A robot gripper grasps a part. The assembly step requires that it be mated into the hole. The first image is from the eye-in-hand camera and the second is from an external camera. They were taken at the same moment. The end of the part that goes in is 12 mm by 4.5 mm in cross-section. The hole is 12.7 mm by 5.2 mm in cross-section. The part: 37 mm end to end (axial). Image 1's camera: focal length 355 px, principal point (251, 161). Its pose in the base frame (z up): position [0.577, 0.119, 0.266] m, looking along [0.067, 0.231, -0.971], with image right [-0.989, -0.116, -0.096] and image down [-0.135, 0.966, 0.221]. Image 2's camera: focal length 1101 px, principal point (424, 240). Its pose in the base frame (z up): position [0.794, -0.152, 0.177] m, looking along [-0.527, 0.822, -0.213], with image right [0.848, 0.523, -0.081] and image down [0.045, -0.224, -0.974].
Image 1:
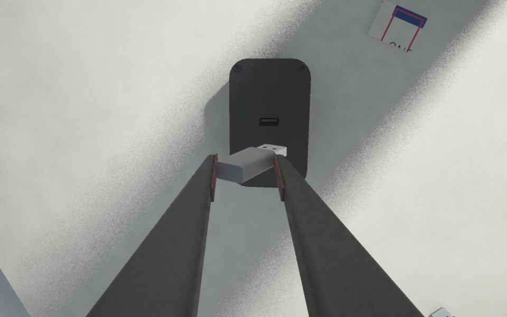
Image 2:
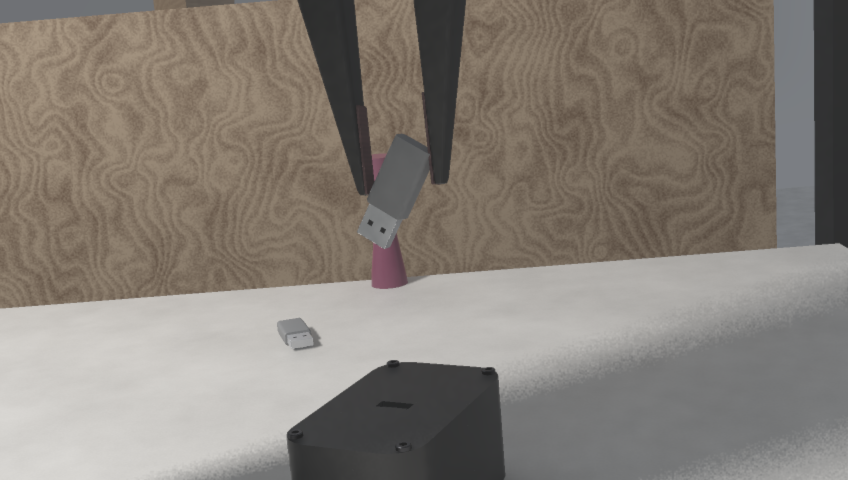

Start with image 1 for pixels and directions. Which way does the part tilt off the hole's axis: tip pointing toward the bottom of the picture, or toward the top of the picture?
Up
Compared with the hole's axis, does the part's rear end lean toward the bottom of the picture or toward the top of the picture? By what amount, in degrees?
Down, 5.1°
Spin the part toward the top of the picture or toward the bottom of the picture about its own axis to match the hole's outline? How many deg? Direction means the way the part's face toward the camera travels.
0.0°
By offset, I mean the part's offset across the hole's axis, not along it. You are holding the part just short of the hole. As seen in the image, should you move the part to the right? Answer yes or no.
No
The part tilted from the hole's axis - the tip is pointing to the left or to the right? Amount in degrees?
Right, 28.8°
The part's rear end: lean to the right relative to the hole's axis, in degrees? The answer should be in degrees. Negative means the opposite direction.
-28.8
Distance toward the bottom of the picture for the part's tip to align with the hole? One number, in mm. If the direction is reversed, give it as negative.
-6.8
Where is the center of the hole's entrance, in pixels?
(269, 121)
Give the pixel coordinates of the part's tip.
(275, 149)
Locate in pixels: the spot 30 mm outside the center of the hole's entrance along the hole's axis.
(266, 128)
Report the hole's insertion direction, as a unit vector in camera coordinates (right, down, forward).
[0.10, -0.22, 0.97]
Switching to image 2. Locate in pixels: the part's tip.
(373, 239)
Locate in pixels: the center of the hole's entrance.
(394, 405)
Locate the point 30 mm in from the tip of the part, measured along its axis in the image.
(407, 163)
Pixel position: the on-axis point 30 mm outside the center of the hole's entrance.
(387, 322)
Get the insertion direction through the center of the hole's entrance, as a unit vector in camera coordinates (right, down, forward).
[0.08, 0.97, 0.21]
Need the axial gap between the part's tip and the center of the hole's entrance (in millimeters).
57.6 mm
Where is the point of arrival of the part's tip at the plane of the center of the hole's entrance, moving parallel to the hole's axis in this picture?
(387, 396)
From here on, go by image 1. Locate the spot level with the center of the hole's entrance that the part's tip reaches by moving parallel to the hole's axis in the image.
(278, 132)
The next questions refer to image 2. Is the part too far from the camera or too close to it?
Too far from the camera, by 8.9 mm.
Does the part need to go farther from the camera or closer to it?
Closer to the camera, by 8.9 mm.
